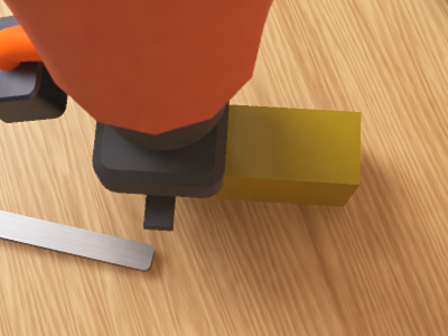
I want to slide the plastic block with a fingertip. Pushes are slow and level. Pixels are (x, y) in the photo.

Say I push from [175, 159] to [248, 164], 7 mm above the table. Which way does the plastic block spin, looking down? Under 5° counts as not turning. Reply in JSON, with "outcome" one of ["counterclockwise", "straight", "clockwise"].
{"outcome": "straight"}
